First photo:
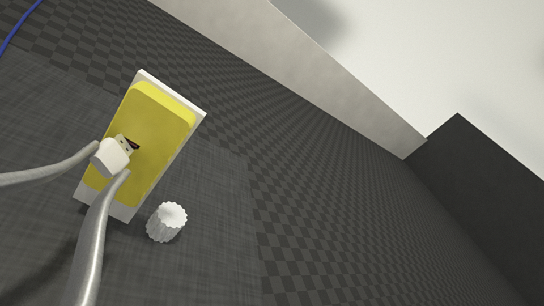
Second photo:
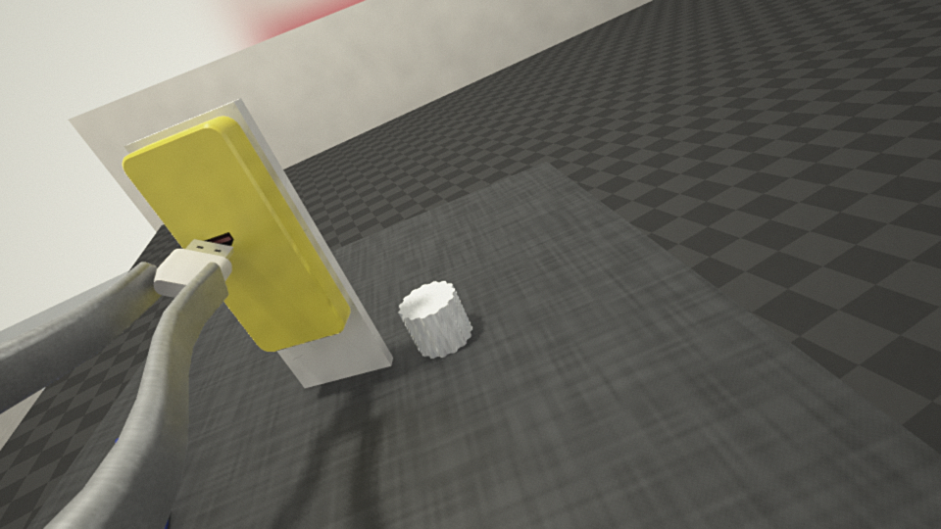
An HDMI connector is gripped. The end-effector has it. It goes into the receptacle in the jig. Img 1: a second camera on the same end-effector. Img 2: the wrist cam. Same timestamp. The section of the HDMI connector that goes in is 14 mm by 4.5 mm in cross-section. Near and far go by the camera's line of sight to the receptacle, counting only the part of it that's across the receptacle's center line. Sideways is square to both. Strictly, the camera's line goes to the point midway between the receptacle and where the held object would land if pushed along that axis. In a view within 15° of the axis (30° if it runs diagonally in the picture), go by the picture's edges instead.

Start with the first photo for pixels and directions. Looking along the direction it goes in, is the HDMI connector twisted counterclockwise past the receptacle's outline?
No.
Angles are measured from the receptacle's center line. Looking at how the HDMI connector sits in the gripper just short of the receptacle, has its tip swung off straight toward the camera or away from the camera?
Its tip has swung 5° toward the camera.
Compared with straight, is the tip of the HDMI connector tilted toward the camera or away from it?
The tip is tilted 5° toward the camera.
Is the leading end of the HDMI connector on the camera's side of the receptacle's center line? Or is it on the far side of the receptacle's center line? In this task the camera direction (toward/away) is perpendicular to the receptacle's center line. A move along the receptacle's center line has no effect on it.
Far side
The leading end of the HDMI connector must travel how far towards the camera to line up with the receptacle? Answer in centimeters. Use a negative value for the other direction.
0.13
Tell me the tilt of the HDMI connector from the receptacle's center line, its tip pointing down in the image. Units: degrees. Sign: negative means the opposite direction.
-1
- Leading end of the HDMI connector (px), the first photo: [125, 142]
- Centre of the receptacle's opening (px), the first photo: [128, 142]
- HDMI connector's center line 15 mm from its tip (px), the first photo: [112, 156]
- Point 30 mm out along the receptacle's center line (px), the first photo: [102, 168]
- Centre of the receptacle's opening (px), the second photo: [216, 243]
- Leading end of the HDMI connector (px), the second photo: [214, 247]
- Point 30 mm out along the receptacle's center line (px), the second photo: [170, 287]
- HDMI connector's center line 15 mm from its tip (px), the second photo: [195, 271]
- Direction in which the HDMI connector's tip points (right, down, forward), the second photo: [-0.01, -0.58, 0.81]
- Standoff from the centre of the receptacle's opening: 0.05 cm
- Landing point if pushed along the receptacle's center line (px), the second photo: [215, 246]
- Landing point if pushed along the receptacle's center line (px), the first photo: [125, 142]
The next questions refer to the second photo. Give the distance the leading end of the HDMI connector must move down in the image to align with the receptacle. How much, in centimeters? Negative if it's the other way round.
-0.05
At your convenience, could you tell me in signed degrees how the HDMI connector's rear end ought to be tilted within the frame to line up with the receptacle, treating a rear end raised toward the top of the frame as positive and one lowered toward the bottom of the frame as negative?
+5°
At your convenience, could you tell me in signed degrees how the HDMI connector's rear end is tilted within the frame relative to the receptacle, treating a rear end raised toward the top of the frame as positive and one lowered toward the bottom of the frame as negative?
-5°
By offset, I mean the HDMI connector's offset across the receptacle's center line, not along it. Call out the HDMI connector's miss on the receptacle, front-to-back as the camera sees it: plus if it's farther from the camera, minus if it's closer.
+1.7 mm
